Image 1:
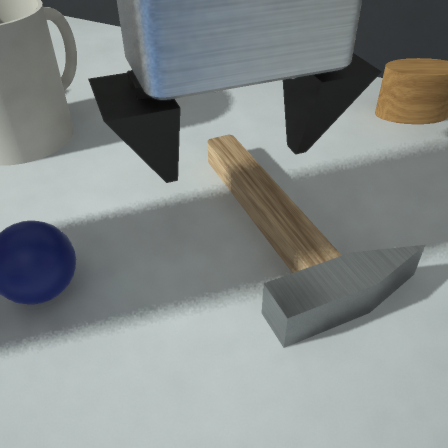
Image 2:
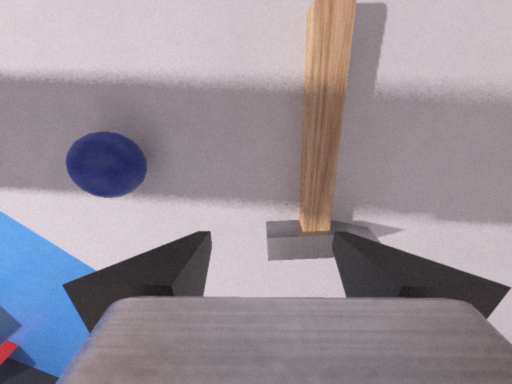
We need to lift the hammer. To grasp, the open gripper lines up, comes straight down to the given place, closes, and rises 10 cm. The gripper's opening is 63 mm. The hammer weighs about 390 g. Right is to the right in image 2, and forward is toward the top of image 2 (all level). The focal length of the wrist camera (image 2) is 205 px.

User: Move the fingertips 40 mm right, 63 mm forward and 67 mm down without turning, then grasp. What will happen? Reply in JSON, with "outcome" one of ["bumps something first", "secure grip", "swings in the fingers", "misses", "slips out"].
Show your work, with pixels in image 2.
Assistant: Open fingertips: (281, 101) and (374, 102)
Their height above the table: 8 mm
Way in: clear.
The fingers overlap it by 11 mm from their tips.
Width at the pads: 21 mm
Once gripped, the pads press on it head-on.
Weight: about 390 g
Center of mass: (310, 230), 104 mm horizontally from the middle of where it's gripped
That's more twist than the pads can resist.
Answer: {"outcome": "swings in the fingers"}

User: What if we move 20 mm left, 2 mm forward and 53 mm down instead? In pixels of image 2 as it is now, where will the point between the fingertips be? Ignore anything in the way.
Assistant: (240, 191)

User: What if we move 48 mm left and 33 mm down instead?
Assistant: (195, 207)

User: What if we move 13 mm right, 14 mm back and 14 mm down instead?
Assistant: (292, 241)

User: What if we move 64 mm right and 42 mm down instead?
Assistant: (359, 200)

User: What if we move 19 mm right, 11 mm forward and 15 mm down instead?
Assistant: (305, 205)

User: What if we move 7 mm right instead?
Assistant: (285, 238)

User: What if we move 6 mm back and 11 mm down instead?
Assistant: (270, 234)

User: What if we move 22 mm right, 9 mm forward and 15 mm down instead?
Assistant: (310, 209)
